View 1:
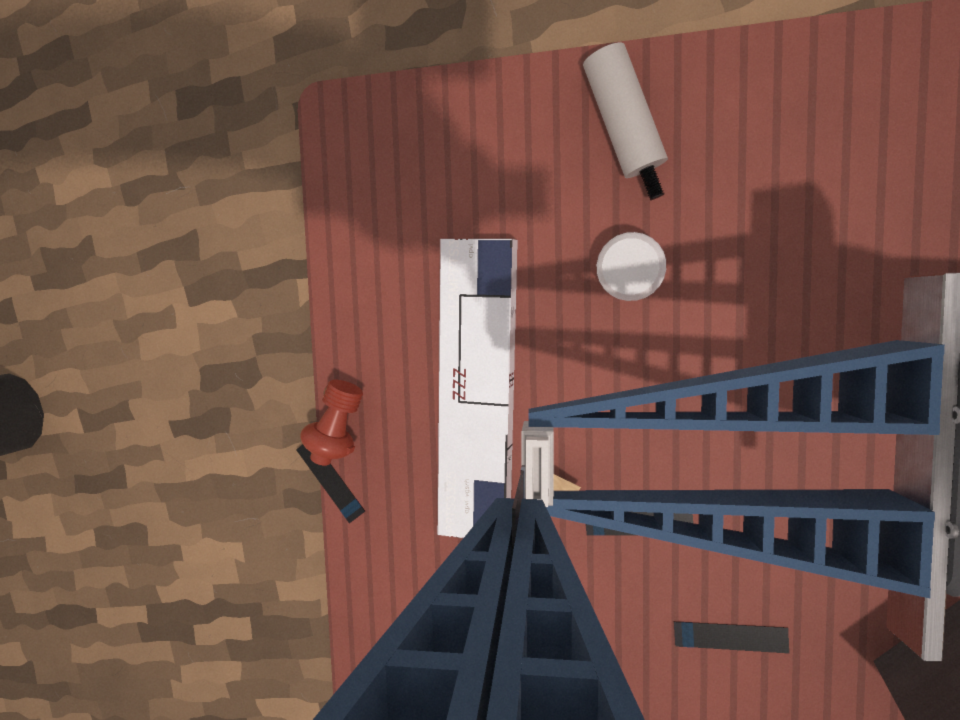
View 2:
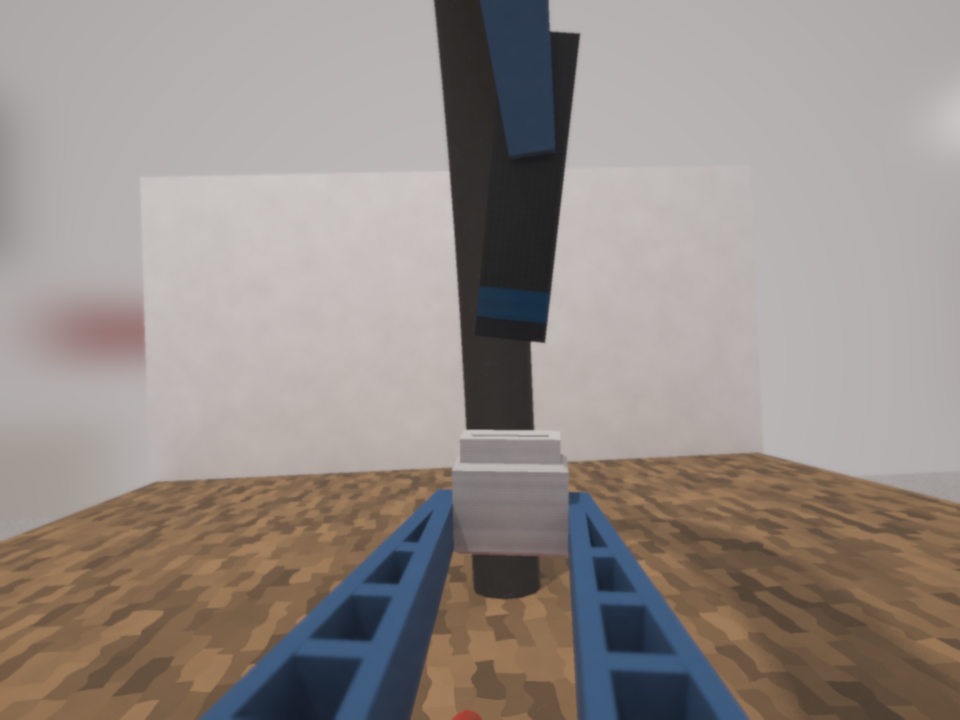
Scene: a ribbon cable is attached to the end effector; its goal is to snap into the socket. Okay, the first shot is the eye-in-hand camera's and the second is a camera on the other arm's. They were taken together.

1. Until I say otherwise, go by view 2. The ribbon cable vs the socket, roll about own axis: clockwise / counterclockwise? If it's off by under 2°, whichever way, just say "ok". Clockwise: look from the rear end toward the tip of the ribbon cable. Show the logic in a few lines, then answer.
Across its tip, its midline runs from (475, 335) to (545, 342)
Matched to the socket, that would run from (475, 335) to (545, 342)
So it's rolled about 0°
So: ok
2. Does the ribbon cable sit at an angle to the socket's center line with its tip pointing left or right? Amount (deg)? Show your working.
Tip at (510, 339)
30 mm back along its center line: (525, 185)
If it were straight, that would be at (508, 185)
The difference has a component of 17.7 px right
At about 5.18 px/mm, that's 17.7 / 5.18 = 3.4 mm
Its rear end leans asin(3.4 / 30) = 7° that way, so its tip points left
So: 7° left
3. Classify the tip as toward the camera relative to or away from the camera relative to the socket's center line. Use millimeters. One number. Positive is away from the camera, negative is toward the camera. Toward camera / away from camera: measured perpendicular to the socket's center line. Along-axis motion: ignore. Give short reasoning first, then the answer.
View 2: tip at (510, 339), socket at (510, 434)
View 1: tip at (523, 492), socket at (537, 473)
Let g be the gap along the axis, d the offset away from view 2's camera, and s the offset to the right in view 2
s ≈ 0.1 mm
In view 2 it looks 19.1 mm out along the axis: 0.96 g + 0.27 d = 19.1
In view 1 it looks -3.1 mm across the axis (right is positive): -0.99 d - 0.14 s = -3.1
Solving: g = 19.0 mm, d = 3.1 mm
So: 3.1
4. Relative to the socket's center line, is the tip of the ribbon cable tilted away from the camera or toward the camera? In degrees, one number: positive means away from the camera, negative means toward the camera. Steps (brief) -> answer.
Tip at (510, 339)
30 mm back along its center line: (525, 185)
If it were straight, that would be at (508, 185)
The difference has a component of 0.3 px toward the camera
At about 0.57 px/mm, that's 0.3 / 0.57 = 0.5 mm
Its rear end leans asin(0.5 / 30) = 1° that way, so its tip points away from the camera
So: 1
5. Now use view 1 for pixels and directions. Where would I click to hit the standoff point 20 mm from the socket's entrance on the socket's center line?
(535, 493)
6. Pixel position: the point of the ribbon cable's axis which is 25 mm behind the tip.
(520, 511)
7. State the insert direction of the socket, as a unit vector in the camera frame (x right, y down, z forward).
[0.11, -0.08, 0.99]
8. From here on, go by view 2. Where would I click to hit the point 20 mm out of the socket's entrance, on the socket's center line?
(509, 335)
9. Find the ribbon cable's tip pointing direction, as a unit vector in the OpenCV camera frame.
[-0.09, 0.98, 0.18]
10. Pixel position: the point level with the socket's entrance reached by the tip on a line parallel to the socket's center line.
(511, 430)
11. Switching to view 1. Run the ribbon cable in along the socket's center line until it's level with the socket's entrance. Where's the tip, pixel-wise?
(526, 473)
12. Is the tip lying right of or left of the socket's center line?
Left
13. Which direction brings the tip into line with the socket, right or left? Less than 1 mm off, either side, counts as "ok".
Right
